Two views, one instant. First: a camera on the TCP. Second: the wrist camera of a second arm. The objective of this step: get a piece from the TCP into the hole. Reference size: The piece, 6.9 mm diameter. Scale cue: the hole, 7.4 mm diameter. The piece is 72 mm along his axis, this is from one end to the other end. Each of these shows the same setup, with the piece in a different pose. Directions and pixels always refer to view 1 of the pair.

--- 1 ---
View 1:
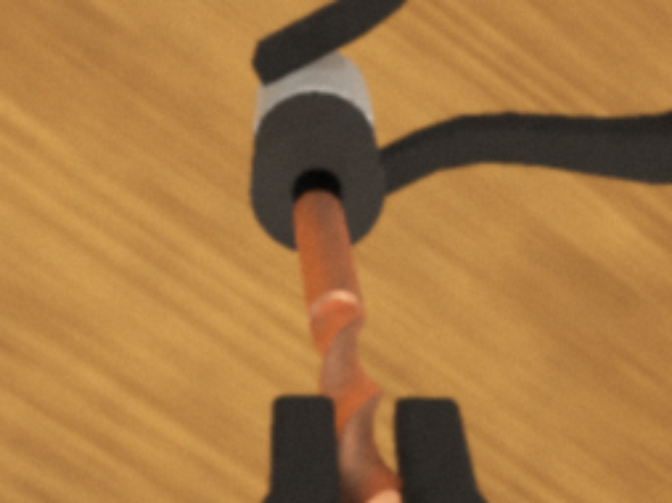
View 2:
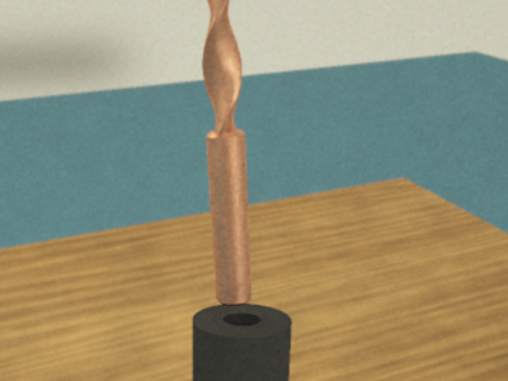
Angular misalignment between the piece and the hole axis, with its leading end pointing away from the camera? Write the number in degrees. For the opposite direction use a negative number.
-3

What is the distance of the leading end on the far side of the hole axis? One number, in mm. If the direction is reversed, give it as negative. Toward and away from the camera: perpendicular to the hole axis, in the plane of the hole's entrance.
1.8

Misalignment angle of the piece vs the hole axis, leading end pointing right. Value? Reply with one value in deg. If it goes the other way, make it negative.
-3

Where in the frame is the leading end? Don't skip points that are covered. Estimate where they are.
(317, 212)

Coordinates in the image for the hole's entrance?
(317, 192)

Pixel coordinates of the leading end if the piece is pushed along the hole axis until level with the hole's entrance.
(316, 203)

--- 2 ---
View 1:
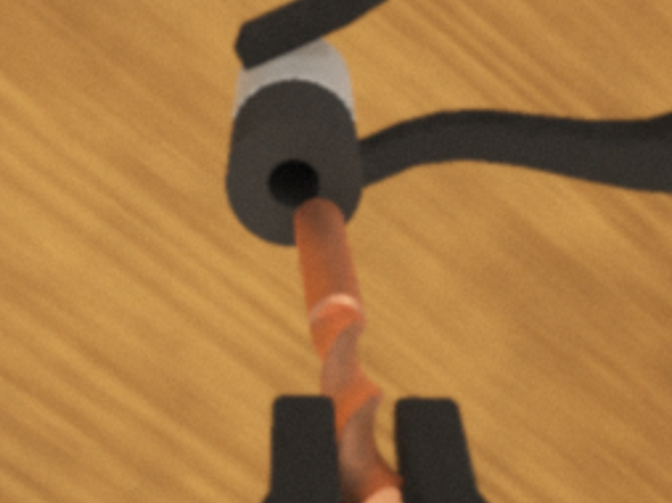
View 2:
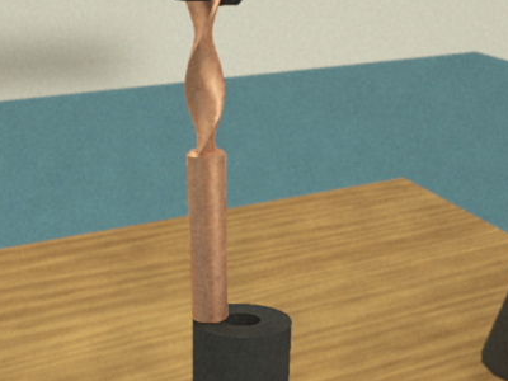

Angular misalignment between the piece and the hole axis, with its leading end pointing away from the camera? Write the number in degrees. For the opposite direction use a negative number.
0

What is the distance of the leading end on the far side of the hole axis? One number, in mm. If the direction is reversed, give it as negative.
5.4

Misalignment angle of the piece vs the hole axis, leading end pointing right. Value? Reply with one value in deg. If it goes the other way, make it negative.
-3

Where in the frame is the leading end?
(317, 220)

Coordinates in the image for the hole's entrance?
(294, 183)

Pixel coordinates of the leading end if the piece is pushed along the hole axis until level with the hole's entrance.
(317, 219)

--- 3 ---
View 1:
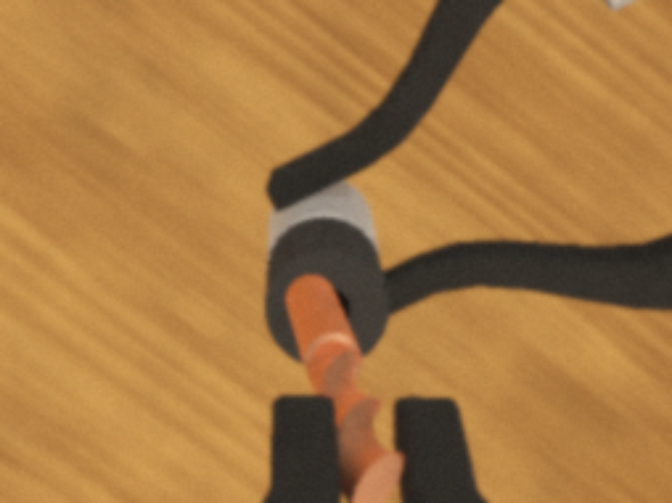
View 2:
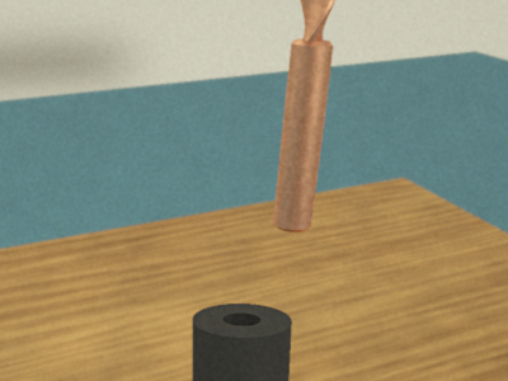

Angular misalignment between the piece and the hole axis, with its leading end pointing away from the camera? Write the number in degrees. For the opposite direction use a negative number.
5

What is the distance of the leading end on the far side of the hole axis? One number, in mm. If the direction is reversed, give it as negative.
-8.5

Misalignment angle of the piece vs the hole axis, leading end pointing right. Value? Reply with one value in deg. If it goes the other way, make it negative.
-4

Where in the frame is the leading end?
(310, 298)

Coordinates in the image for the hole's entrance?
(326, 310)

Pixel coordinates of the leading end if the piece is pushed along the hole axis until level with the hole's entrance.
(308, 258)

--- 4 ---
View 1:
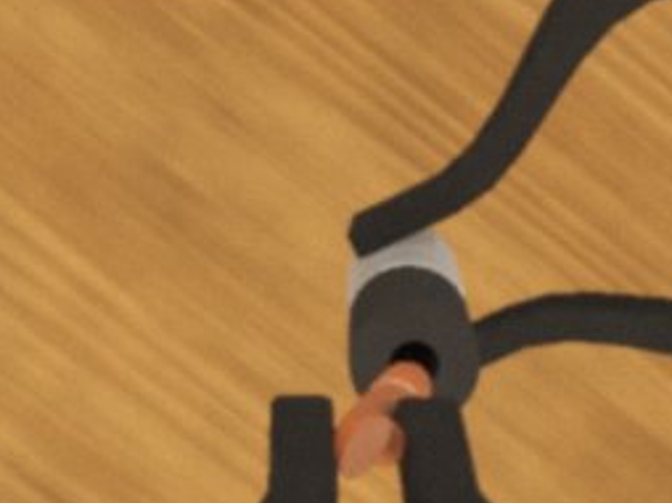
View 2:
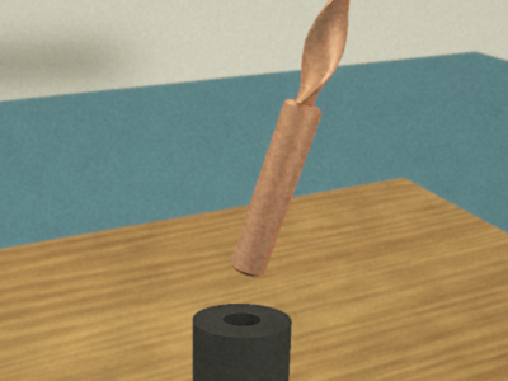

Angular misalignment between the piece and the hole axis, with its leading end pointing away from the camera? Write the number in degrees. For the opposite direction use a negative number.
17

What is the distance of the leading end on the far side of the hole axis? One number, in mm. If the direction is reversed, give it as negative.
-0.3

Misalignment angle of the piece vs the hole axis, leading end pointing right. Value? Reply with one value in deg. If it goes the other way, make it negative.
3

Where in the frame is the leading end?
(406, 386)

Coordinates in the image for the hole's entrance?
(414, 364)

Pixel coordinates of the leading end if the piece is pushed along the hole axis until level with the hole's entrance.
(403, 363)
